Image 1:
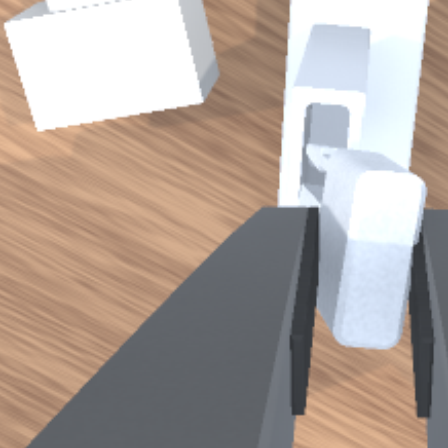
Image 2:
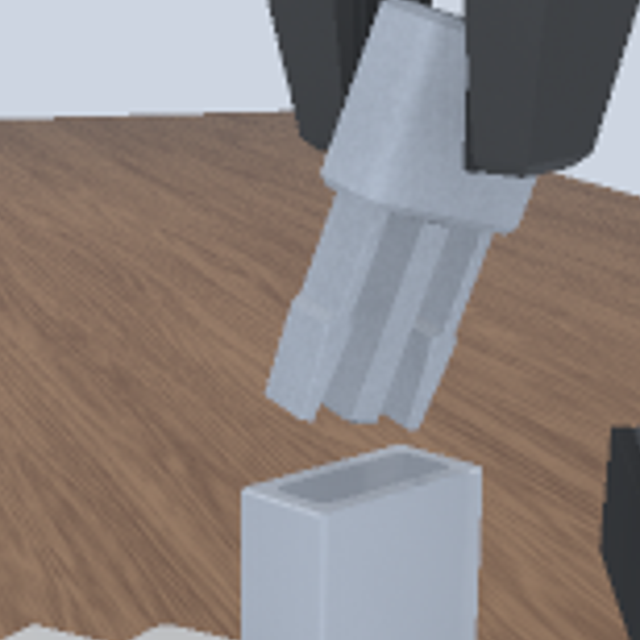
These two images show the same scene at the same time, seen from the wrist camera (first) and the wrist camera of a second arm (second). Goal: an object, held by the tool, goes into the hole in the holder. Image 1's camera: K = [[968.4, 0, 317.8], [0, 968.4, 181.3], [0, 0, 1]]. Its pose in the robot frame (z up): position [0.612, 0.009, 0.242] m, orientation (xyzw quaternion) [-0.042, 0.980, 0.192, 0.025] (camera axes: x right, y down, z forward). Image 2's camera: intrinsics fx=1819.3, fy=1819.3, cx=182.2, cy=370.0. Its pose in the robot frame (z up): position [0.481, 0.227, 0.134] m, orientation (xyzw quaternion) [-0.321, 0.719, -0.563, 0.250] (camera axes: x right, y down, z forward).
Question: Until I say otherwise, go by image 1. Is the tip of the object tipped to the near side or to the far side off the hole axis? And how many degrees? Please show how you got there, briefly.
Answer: Tip at (318, 196)
30 mm back along its center line: (355, 235)
If it were straight, that would be at (305, 271)
The difference has a component of 39.9 px to the near side
At about 5.84 px/mm, that's 39.9 / 5.84 = 6.8 mm
Its tail end leans asin(6.8 / 30) = 13° that way, so its tip points to the far side
=> Far side, 13°
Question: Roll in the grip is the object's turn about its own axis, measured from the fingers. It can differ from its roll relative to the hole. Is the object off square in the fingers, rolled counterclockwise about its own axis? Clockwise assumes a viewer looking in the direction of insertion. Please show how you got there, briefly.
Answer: Across its tip, its midline runs from (310, 246) to (326, 145)
Square in the fingers, that would run from (317, 246) to (318, 144)
So it's rolled about 8° clockwise
=> No
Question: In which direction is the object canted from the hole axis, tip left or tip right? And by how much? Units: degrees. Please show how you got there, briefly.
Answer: Tip at (318, 196)
30 mm back along its center line: (355, 235)
If it were straight, that would be at (305, 271)
The difference has a component of 42.6 px right
At about 6.51 px/mm, that's 42.6 / 6.51 = 6.5 mm
Its tail end leans asin(6.5 / 30) = 13° that way, so its tip points left
=> Left, 13°
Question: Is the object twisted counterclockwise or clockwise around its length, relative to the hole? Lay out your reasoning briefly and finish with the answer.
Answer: Across its tip, its midline runs from (310, 246) to (326, 145)
Matched to the hole, that would run from (315, 246) to (321, 144)
So it's rolled about 5° clockwise
=> Clockwise
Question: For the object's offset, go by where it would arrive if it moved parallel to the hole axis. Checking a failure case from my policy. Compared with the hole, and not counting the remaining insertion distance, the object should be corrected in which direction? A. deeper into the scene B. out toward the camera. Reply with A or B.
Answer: B
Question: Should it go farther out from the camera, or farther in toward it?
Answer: Farther in toward the camera, 3.8 mm.
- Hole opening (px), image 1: (323, 160)
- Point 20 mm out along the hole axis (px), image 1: (316, 202)
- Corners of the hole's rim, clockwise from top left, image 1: (305, 101), (350, 105), (340, 216), (297, 212)
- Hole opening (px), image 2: (364, 477)
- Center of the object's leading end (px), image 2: (342, 412)
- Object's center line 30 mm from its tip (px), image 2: (434, 165)
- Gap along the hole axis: 8.5 mm
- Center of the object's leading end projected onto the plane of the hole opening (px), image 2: (340, 483)
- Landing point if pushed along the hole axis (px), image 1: (321, 179)
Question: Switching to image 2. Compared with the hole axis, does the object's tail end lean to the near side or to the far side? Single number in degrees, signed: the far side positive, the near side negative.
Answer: 0
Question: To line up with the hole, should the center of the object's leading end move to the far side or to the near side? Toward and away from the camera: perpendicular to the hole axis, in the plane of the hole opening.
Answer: Far side
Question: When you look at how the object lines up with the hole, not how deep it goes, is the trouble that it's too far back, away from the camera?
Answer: No
